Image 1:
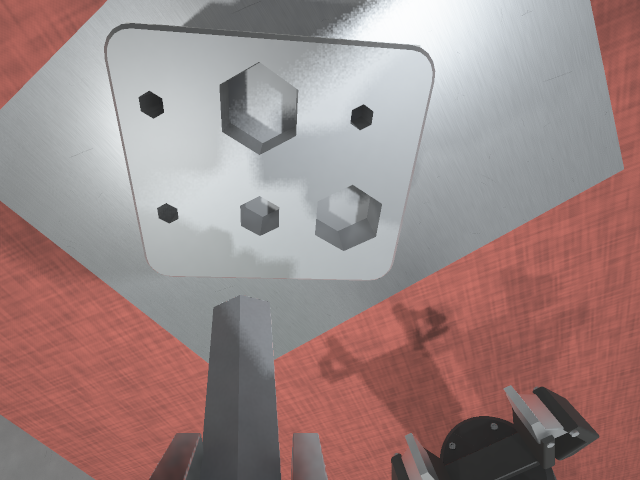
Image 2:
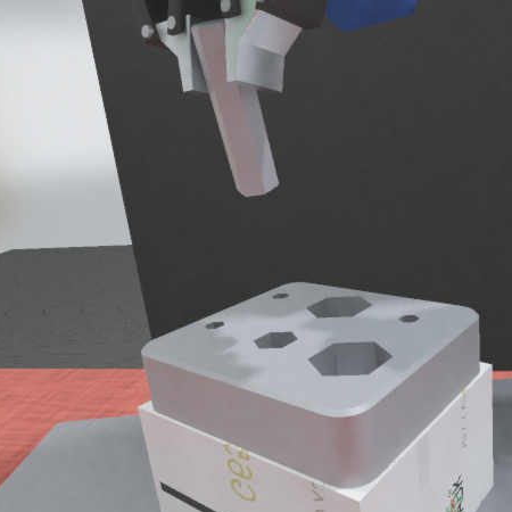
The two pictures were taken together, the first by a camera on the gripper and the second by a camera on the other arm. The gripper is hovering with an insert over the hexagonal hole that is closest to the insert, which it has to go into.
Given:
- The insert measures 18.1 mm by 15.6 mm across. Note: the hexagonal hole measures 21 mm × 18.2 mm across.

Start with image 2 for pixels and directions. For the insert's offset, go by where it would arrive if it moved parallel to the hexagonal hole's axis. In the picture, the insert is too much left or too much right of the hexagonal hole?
Too much right

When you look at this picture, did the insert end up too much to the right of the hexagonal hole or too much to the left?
right

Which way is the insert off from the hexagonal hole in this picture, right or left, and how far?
Right, 1.2 mm

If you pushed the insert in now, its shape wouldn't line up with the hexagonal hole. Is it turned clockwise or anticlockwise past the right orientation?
It's turned anticlockwise past it.

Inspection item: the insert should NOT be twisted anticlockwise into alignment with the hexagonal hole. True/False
True

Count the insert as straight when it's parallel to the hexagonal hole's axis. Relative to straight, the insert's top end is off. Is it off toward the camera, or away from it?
toward

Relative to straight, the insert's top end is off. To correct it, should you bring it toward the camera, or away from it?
away

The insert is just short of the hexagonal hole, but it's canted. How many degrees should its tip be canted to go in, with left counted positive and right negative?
+7°

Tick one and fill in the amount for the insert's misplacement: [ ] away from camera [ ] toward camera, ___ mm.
Away from camera, 1.2 mm

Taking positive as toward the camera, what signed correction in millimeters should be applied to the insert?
+1.2 mm
